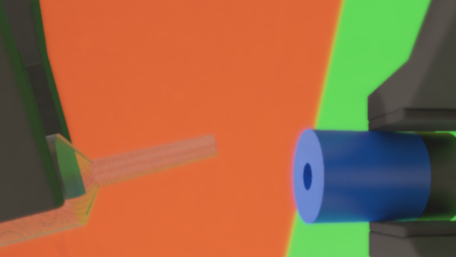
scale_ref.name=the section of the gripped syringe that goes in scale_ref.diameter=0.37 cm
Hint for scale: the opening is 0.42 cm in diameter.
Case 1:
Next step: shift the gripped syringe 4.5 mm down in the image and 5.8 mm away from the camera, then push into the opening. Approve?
Not yet. Swing the gripped syringe's tail end 15° up in the image and 10° towards the camera, pivoting on its tip. Then make that move, and slide it straight in.

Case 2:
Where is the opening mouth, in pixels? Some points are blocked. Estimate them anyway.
(307, 176)

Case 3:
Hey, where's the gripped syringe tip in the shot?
(215, 144)

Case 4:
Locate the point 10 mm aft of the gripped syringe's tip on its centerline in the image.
(141, 162)

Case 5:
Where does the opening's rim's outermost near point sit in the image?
(312, 176)

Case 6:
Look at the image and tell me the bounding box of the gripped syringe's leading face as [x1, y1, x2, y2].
[212, 133, 218, 155]

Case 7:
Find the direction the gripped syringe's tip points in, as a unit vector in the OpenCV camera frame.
[0.95, -0.25, 0.18]

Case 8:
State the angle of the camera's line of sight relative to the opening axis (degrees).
71

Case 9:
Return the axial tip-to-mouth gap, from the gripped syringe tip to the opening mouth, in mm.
15.1

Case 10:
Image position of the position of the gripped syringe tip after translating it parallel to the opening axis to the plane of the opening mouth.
(320, 146)

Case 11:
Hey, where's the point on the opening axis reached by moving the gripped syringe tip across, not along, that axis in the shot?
(207, 176)
